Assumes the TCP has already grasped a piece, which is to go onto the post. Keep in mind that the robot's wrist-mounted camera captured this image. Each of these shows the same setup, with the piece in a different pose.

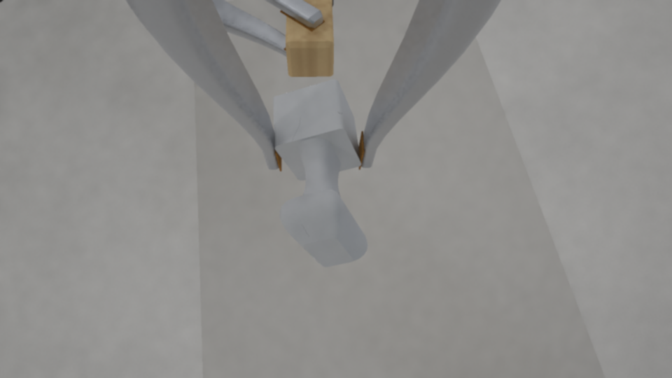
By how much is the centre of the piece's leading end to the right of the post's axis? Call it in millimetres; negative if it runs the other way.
2
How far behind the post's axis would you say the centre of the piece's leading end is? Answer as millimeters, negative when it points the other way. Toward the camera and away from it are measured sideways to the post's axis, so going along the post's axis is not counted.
-2
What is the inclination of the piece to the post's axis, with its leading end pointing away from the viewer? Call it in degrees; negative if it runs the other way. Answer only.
-1

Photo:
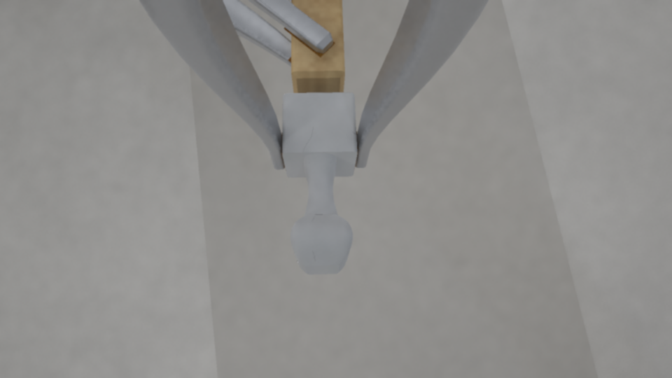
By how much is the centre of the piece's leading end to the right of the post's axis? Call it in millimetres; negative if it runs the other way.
0
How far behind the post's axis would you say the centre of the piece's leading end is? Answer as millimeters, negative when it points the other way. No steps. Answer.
0
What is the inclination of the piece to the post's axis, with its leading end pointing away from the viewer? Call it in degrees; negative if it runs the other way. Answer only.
0

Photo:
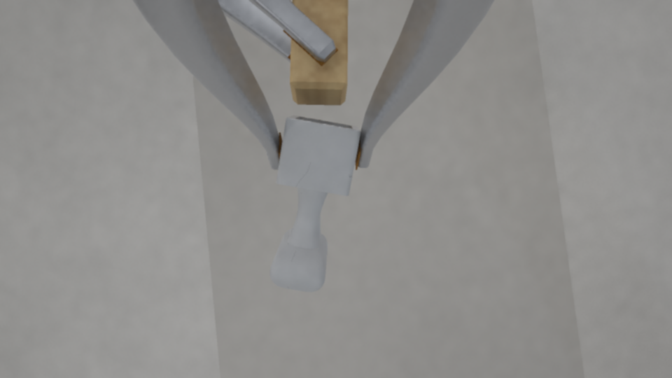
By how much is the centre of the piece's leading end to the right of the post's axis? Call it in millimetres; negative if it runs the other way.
2
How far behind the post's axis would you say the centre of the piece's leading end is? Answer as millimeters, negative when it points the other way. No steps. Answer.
1
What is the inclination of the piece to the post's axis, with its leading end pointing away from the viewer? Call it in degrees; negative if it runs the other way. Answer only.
-20

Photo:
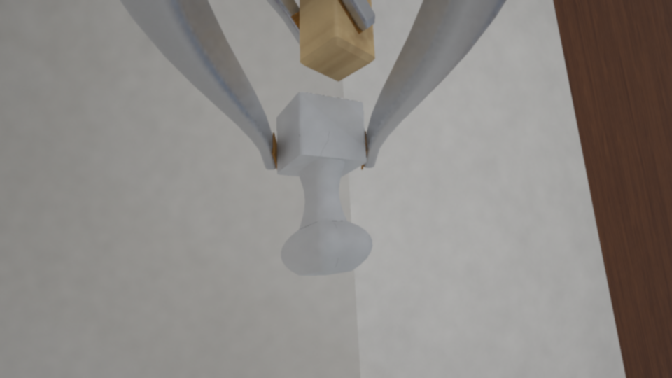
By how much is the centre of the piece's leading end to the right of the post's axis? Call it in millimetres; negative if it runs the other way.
-7
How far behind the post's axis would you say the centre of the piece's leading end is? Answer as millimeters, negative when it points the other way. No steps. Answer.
14
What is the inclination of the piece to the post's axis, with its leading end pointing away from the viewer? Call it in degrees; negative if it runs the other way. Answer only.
-4
